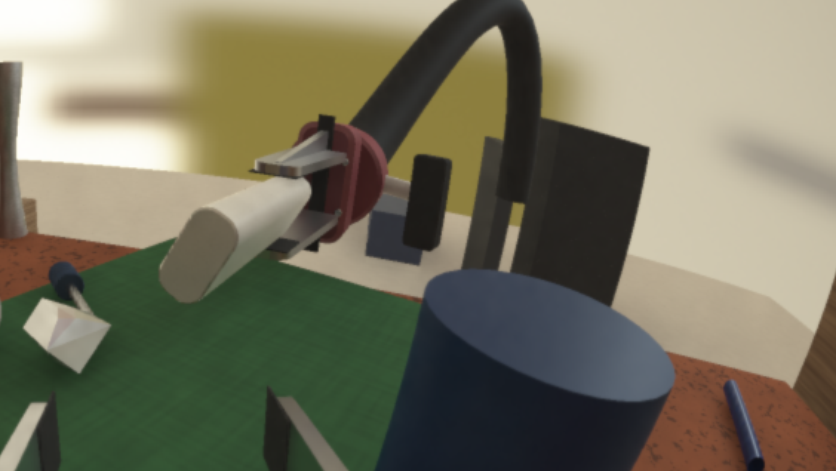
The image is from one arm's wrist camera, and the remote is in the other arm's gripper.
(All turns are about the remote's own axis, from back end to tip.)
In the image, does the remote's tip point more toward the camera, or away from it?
Toward
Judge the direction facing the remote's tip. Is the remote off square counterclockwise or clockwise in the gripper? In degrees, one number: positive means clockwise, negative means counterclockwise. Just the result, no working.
27
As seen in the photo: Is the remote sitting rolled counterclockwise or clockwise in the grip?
Clockwise
